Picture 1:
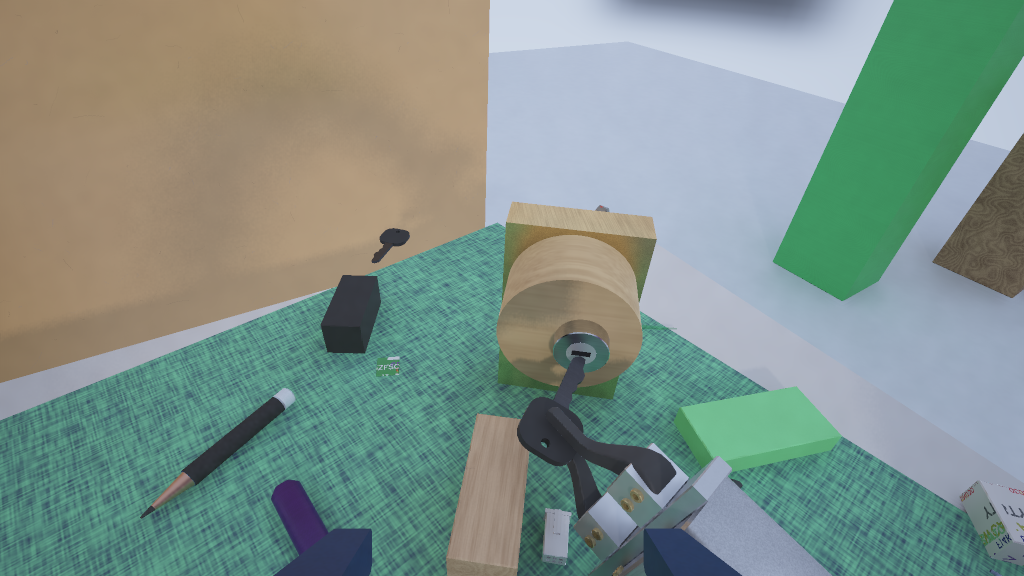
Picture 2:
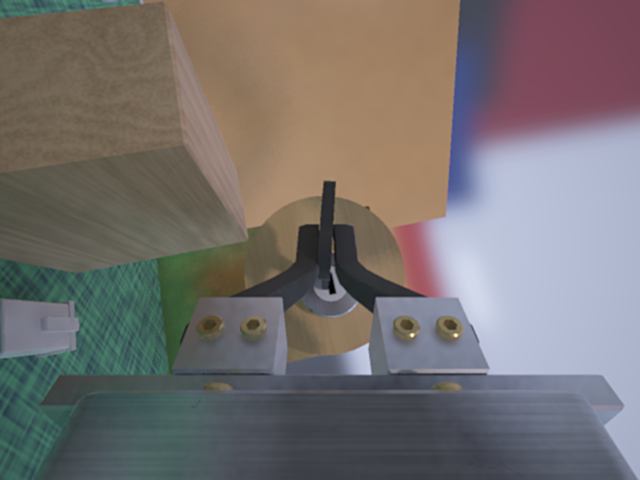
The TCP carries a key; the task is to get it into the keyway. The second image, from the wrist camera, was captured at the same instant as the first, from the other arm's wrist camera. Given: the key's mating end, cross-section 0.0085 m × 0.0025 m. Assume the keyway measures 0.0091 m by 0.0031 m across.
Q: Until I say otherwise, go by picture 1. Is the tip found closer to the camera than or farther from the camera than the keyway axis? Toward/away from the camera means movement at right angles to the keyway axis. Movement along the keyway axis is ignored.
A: Farther
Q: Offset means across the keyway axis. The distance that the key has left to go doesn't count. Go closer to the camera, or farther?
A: Closer.
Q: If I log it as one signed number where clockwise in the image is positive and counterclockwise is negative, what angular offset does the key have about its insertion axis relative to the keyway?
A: 17°
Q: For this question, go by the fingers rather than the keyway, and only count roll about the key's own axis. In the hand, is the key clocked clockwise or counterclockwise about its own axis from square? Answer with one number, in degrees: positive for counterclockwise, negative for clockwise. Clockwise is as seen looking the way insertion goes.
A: -4
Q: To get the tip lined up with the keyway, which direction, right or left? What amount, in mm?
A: 0.6 mm left
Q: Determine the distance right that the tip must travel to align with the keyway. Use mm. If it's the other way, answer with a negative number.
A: -0.6
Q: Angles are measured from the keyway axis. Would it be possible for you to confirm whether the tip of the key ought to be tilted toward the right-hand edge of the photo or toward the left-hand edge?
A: It ought to be tilted toward the left-hand edge.
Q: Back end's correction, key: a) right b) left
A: a
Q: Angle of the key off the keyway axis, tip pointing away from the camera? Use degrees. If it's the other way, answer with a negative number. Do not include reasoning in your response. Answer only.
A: 1
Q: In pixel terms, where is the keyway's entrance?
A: (580, 353)
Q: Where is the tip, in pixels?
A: (582, 359)
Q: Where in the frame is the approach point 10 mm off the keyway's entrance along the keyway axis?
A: (580, 368)
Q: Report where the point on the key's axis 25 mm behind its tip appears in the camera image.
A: (565, 396)
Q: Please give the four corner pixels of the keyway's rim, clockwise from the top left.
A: (571, 350), (590, 352), (590, 357), (571, 354)
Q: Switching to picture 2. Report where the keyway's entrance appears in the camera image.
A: (330, 283)
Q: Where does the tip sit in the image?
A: (325, 287)
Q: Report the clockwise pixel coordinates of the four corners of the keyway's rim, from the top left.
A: (324, 273), (331, 272), (336, 293), (329, 295)
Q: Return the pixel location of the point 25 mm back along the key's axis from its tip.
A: (326, 260)
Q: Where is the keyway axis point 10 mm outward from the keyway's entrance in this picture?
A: (333, 280)
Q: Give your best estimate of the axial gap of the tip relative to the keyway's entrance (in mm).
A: 1.0
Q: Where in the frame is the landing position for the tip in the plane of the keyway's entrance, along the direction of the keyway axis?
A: (324, 287)
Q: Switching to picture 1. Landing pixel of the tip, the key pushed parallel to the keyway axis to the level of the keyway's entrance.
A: (582, 357)
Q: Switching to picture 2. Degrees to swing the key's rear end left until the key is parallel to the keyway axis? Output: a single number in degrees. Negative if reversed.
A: -4
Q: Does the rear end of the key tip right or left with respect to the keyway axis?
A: Left
